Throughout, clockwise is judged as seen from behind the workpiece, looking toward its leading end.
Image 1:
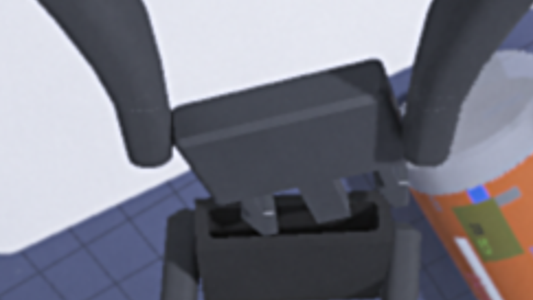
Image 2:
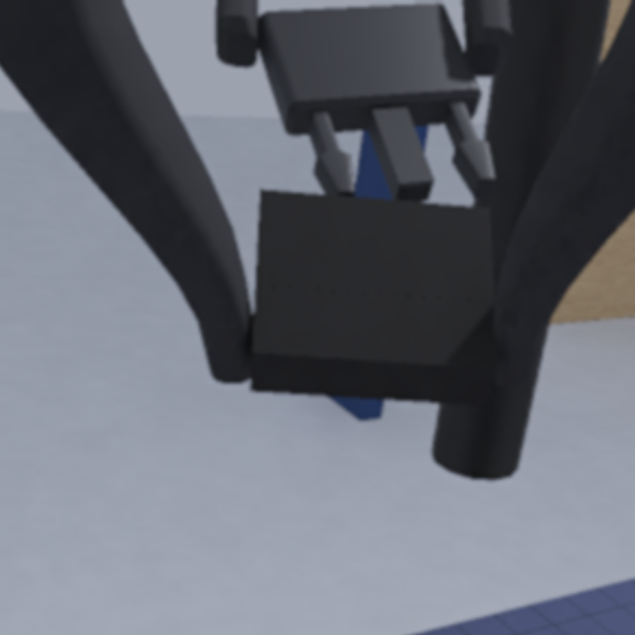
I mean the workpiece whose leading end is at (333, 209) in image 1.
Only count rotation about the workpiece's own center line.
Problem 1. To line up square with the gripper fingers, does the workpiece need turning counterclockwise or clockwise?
Clockwise
